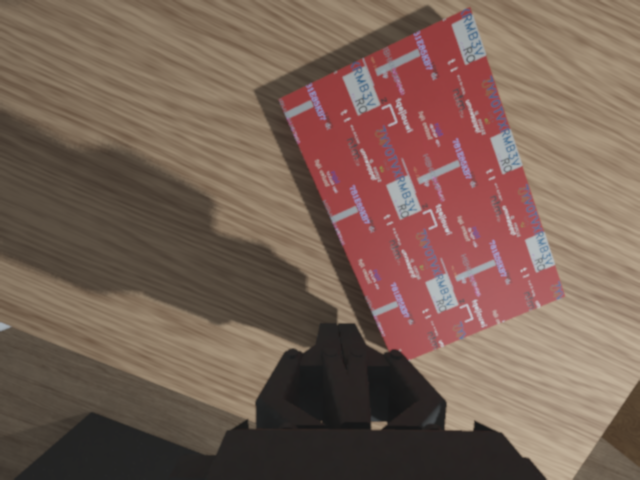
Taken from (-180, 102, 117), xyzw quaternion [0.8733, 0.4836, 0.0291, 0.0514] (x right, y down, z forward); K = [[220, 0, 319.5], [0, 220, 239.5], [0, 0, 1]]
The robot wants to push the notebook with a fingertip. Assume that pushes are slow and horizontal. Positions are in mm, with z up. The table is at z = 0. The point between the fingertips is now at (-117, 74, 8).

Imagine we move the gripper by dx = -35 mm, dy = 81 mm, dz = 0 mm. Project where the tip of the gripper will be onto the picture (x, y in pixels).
(441, 204)

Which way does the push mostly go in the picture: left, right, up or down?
up

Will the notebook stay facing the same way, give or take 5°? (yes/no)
no

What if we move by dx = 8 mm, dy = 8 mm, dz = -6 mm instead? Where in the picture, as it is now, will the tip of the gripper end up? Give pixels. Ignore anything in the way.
(355, 341)

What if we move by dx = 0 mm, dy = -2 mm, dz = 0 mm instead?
(333, 346)
